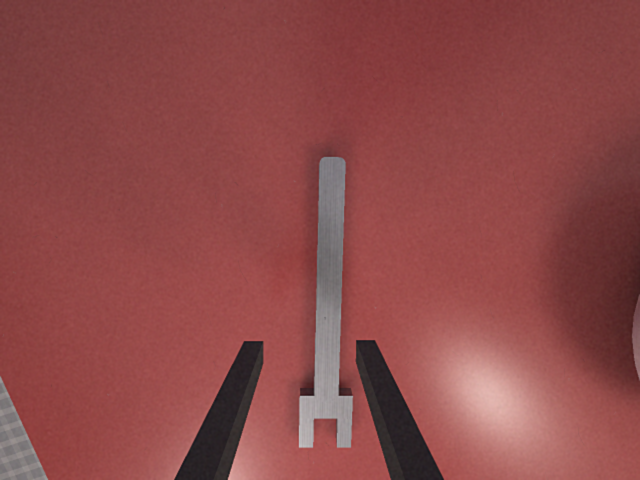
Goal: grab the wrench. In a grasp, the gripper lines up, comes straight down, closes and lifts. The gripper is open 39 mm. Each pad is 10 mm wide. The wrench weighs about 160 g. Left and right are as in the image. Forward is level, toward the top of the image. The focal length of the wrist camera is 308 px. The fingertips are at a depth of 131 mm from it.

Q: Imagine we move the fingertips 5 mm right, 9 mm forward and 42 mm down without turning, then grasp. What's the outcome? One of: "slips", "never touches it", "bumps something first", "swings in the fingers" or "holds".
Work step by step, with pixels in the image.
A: Open fingertips: (284, 300) and (354, 300)
Their height above the table: 5 mm
Way in: clear.
The fingers overlap it by 3 mm from their tips.
Width at the pads: 13 mm
Once gripped, the pads press on it head-on.
Weight: about 160 g
Center of mass: (327, 320), 11 mm horizontally from the middle of where it's gripped
The pads can hold that.
Answer: holds
